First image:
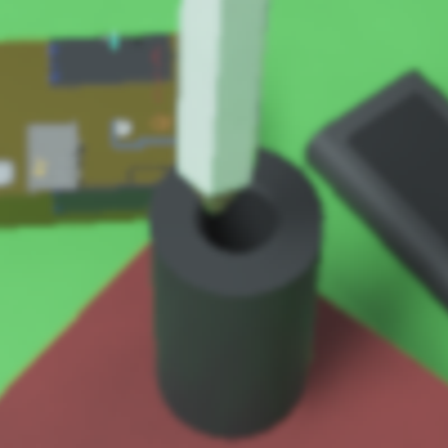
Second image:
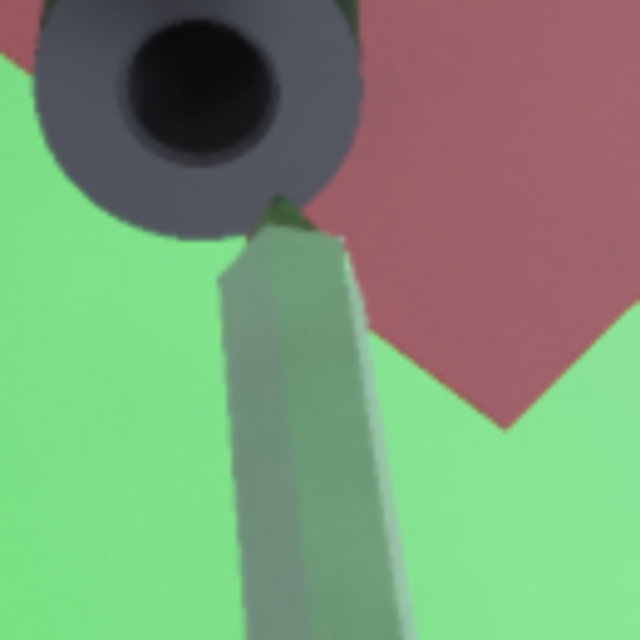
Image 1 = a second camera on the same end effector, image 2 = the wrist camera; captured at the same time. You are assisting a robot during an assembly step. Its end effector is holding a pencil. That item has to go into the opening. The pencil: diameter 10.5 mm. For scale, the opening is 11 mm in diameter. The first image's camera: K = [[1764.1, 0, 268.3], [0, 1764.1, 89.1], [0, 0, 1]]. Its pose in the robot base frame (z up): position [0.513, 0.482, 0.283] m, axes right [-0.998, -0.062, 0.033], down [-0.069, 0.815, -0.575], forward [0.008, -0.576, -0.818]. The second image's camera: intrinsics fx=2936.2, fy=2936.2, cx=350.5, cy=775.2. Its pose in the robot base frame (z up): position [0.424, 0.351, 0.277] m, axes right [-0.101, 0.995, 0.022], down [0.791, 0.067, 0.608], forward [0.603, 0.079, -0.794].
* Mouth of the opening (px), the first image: [237, 216]
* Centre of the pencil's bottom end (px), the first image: [214, 212]
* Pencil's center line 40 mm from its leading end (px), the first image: [224, 47]
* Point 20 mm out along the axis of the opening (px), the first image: [240, 139]
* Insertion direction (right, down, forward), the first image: [-0.03, 0.57, 0.82]
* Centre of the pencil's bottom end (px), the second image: [279, 201]
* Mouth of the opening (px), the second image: [198, 92]
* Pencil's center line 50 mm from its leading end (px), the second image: [323, 561]
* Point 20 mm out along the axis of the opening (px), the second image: [192, 211]
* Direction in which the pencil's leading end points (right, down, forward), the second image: [-0.07, -0.59, 0.80]
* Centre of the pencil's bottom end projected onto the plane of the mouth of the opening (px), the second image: [279, 133]
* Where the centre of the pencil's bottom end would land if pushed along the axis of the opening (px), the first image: [213, 255]
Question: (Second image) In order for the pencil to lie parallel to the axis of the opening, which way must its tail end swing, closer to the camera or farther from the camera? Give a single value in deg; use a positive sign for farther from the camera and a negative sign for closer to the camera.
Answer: 1
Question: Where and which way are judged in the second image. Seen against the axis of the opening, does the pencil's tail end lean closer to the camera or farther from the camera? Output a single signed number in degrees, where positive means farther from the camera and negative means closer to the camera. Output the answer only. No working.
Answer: -1
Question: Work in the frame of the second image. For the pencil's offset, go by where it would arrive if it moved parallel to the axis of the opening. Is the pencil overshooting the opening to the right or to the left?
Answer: right
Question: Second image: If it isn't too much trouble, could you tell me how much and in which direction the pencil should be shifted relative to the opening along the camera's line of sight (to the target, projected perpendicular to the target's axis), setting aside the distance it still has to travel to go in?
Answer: 3.2 mm toward the camera
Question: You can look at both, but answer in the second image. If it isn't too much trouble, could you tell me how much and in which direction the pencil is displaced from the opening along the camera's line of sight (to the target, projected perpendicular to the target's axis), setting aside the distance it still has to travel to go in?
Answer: 3.2 mm away from the camera
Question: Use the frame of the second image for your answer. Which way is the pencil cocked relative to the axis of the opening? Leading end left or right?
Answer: Left
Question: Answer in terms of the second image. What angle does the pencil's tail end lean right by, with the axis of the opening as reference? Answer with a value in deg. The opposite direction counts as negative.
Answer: 3
